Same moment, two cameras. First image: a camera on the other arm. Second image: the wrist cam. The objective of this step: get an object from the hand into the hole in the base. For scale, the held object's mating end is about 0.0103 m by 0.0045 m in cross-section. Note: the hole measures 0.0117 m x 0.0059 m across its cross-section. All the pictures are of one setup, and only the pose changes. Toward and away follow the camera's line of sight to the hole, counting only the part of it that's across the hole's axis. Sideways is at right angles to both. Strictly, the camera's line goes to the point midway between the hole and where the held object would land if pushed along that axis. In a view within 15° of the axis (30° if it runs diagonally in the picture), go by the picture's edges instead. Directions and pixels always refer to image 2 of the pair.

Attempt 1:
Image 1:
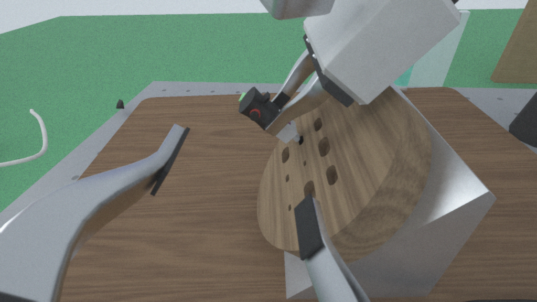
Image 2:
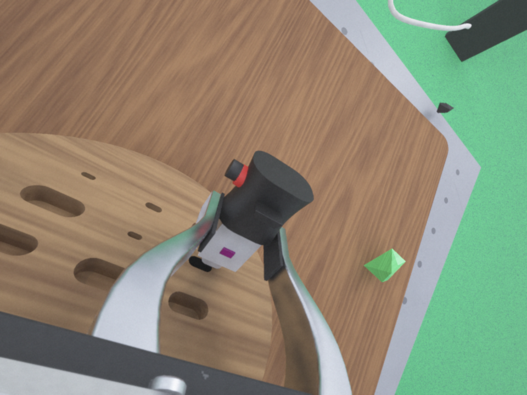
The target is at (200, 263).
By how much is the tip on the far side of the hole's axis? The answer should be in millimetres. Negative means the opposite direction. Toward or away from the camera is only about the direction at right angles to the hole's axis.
3.4
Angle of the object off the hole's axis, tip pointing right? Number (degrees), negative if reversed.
0
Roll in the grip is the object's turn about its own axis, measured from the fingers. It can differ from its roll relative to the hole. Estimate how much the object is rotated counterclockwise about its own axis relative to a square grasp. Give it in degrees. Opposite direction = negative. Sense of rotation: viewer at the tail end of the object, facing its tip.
-1
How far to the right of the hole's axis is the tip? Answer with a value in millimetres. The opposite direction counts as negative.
3.5
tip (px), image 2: (211, 262)
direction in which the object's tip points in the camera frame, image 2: [-0.56, 0.67, 0.49]
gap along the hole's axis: 1.5 mm

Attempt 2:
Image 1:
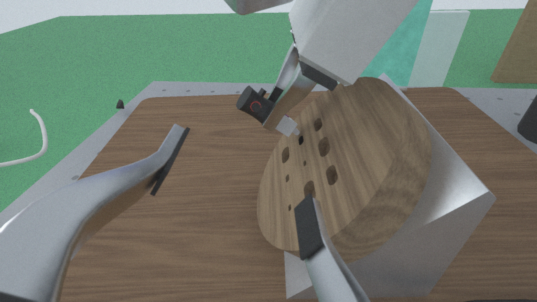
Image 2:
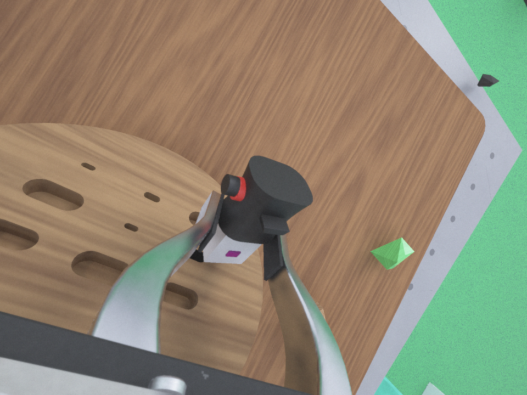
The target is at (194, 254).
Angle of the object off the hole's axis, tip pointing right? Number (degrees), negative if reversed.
2
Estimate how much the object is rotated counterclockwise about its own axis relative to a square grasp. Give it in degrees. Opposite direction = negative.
20
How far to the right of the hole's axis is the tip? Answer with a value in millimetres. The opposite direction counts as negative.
8.2
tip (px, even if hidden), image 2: (214, 258)
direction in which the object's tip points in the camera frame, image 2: [-0.53, 0.62, 0.58]
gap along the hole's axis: 3.7 mm

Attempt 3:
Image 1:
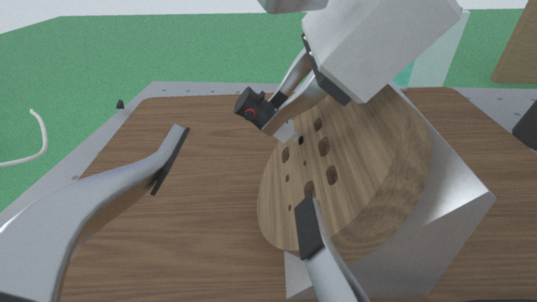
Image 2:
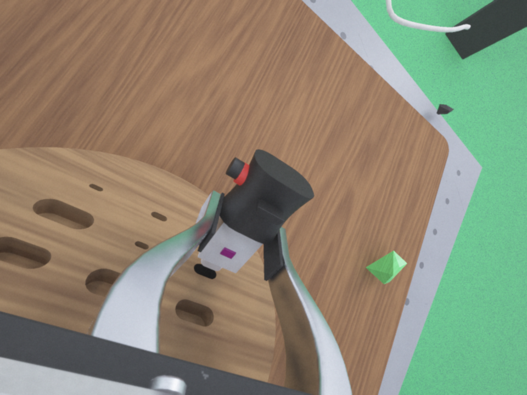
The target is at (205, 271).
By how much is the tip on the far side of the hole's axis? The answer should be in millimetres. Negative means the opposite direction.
0.0
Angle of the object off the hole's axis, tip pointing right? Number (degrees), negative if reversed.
0
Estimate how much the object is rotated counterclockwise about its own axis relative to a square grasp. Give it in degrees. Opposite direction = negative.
0
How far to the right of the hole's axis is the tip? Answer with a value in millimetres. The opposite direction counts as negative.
0.0
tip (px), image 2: (210, 264)
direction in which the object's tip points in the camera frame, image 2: [-0.57, 0.70, 0.44]
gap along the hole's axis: 5.4 mm
